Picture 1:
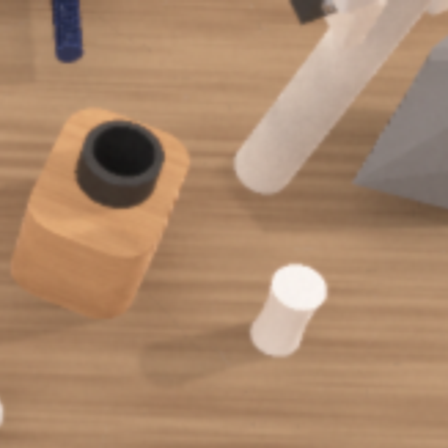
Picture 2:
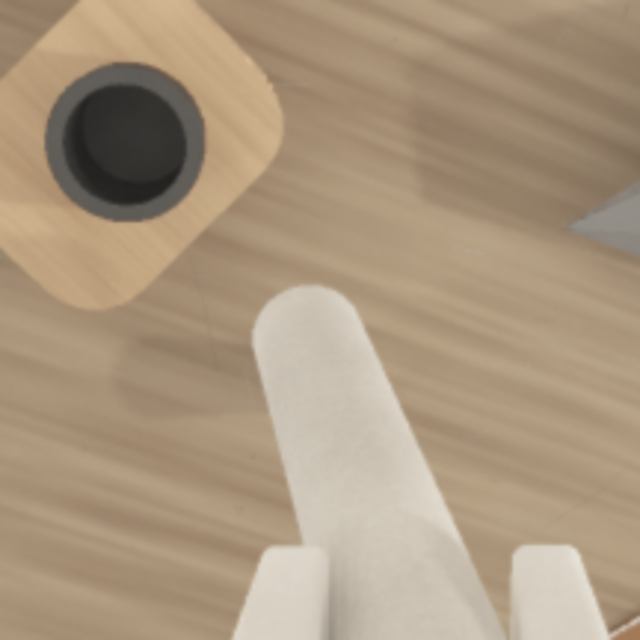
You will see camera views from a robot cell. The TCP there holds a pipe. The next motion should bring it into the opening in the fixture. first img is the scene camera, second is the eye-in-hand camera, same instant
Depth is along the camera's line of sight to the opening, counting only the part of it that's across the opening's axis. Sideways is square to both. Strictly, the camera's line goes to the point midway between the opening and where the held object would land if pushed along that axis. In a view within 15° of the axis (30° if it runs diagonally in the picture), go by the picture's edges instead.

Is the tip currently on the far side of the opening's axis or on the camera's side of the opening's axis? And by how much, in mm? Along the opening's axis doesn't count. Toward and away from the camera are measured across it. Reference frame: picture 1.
1.2 mm to the camera's side
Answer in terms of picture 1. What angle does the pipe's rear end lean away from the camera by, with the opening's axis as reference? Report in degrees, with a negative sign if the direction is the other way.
-3.0
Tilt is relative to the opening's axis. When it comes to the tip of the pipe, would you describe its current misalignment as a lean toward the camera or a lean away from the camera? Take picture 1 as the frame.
Away
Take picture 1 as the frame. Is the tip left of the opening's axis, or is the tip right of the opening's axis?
right
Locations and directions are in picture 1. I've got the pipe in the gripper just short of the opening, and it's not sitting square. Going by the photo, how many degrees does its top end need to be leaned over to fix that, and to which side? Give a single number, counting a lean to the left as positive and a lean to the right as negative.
9.3°
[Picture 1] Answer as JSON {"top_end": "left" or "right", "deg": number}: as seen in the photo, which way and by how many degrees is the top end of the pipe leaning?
{"top_end": "right", "deg": 9.3}
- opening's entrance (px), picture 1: [123, 151]
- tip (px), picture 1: [261, 168]
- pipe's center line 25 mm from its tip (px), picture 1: [305, 112]
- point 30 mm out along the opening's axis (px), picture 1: [151, 72]
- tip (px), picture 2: [307, 336]
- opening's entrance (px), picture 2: [125, 145]
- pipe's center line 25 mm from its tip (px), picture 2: [336, 418]
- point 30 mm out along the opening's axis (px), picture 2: [104, 172]
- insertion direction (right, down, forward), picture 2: [-0.13, -0.24, 0.96]
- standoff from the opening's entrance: 12.0 mm
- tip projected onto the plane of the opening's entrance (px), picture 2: [303, 316]
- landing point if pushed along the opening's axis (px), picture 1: [248, 198]
